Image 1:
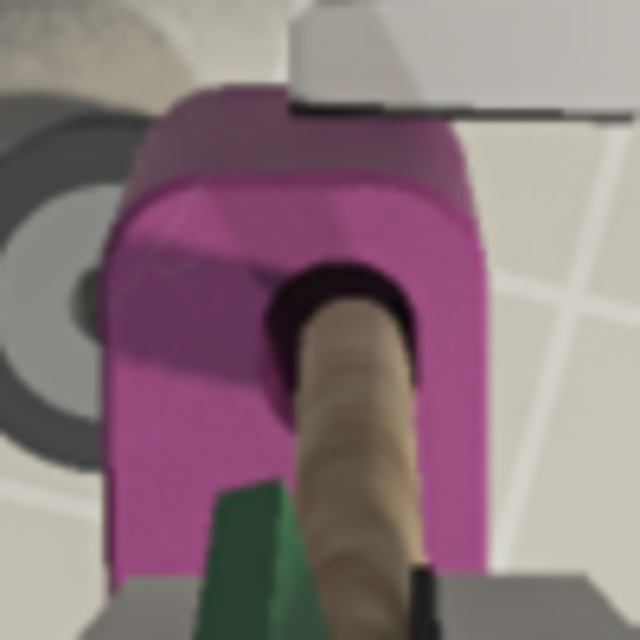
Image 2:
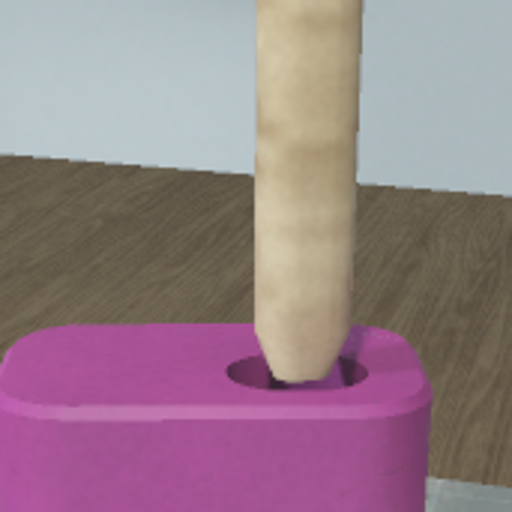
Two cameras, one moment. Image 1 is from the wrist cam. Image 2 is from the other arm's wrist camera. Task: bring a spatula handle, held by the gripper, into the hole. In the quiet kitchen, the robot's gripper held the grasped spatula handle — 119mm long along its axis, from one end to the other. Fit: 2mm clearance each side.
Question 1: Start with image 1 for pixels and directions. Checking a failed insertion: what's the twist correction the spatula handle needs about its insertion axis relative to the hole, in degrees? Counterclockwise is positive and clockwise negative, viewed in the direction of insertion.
-15°

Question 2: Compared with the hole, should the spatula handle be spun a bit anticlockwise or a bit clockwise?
clockwise

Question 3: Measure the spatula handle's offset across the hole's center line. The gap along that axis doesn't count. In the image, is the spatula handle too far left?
No

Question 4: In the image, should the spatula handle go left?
Yes
